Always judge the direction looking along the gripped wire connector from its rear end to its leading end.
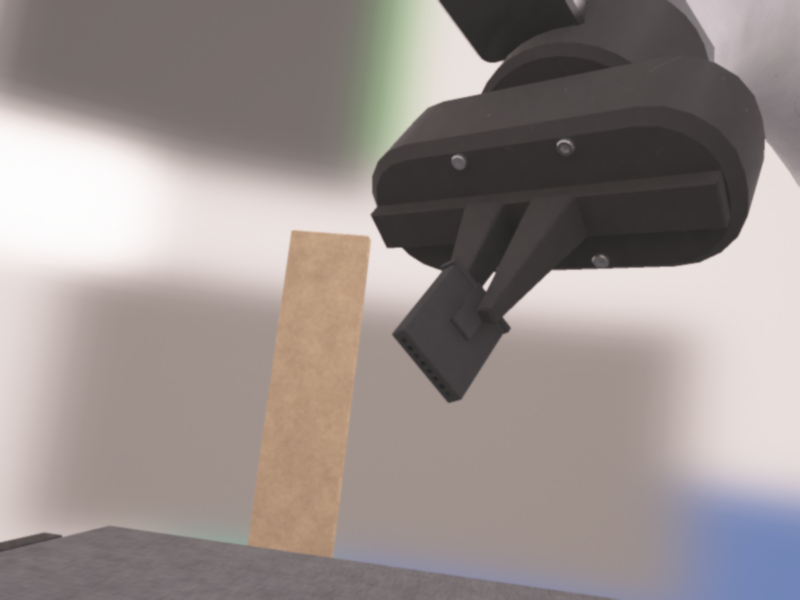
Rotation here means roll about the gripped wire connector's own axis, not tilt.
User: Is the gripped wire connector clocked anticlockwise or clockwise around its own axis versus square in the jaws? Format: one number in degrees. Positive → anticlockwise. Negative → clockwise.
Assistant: -21
